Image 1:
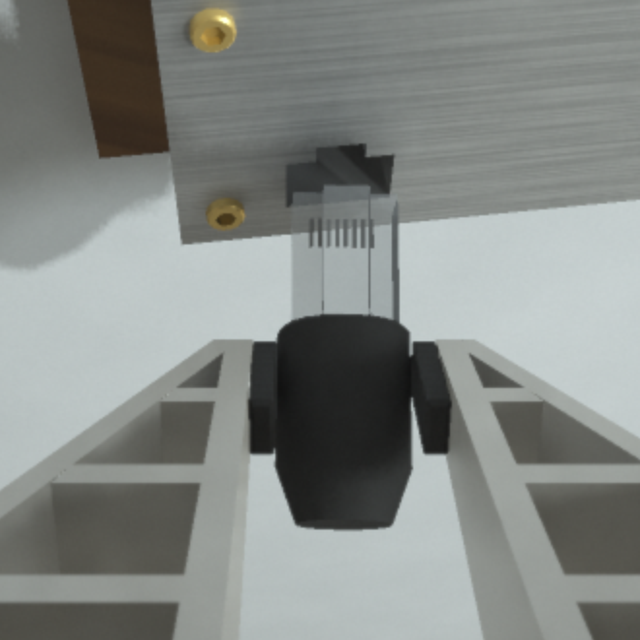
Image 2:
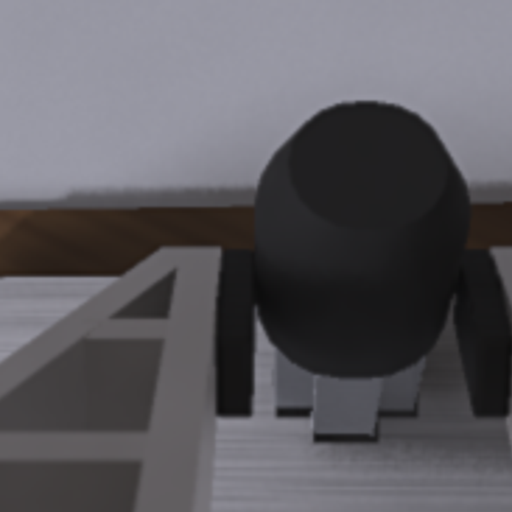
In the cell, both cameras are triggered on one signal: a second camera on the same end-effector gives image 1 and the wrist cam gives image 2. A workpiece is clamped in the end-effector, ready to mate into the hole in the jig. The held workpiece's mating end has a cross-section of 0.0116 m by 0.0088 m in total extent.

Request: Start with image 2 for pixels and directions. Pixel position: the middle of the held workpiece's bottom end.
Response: [343, 372]
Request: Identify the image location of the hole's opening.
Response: [346, 375]
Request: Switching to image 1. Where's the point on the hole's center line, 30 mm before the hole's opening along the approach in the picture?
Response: [385, 404]
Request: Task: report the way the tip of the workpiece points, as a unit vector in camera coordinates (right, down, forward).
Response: [0.01, -0.96, 0.27]
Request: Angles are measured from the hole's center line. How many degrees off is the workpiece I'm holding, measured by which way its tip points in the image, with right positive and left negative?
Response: 11°
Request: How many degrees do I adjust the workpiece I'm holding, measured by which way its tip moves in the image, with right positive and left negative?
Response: -11°
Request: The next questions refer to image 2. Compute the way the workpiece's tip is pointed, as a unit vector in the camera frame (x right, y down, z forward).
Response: [-0.01, 0.43, 0.90]
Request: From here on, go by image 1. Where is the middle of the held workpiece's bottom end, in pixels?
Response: [343, 203]
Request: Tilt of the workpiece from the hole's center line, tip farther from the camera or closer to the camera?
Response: Closer
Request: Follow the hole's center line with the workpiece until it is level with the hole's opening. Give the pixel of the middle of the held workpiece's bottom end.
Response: [338, 181]
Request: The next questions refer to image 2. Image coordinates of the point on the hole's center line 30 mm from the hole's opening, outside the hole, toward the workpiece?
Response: [305, 346]
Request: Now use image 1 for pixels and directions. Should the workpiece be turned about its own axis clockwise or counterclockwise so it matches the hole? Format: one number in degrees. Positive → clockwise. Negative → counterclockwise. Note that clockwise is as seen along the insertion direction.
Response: 0
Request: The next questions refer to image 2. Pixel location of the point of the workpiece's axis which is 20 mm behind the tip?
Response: [355, 271]
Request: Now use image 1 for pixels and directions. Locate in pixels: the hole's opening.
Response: [339, 181]
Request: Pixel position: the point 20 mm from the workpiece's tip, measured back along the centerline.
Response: [343, 375]
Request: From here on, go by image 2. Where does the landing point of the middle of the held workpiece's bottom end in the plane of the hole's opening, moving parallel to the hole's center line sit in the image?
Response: [346, 375]
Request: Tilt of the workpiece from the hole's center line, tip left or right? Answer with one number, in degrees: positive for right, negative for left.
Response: -8
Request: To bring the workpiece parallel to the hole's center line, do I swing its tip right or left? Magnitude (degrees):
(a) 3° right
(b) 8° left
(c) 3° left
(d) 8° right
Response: d
